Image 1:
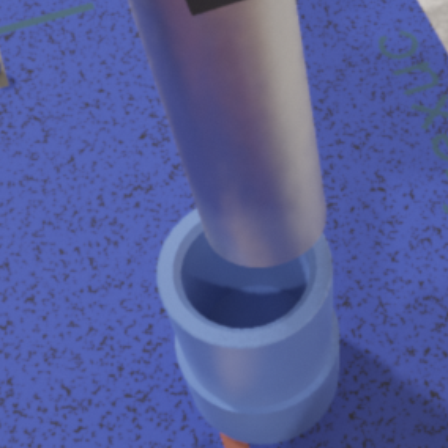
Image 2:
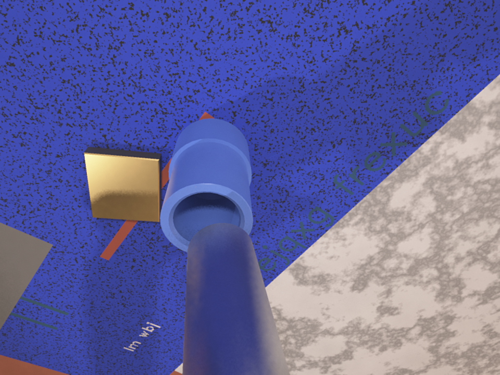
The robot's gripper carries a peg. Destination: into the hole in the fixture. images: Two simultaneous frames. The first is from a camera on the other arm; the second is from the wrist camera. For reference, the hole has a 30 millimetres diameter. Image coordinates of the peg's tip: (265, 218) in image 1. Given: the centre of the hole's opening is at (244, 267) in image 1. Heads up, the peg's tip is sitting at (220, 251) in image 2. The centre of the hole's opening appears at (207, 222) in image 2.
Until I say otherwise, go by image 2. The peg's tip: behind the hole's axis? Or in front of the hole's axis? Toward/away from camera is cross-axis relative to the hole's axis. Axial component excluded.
Behind

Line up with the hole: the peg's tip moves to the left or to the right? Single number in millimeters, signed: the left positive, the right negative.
6

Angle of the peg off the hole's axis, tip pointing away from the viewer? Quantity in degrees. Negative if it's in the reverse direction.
10

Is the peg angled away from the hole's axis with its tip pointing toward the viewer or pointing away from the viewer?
Away

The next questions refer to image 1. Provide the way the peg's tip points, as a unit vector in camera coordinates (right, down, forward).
[0.09, 0.58, 0.81]

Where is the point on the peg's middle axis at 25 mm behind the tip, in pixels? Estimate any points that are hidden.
(245, 135)

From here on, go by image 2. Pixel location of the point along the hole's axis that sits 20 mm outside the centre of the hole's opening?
(204, 254)

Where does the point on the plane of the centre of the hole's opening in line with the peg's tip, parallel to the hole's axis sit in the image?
(221, 227)

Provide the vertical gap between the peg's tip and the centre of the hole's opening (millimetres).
16

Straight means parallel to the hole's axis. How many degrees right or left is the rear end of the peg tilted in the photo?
4° right.

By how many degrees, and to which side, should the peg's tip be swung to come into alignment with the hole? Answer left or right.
4 degrees, right

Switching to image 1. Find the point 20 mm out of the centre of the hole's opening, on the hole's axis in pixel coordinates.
(236, 222)

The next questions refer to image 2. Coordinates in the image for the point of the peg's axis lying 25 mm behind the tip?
(225, 293)

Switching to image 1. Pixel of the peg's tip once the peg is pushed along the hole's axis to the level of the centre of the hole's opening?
(269, 253)
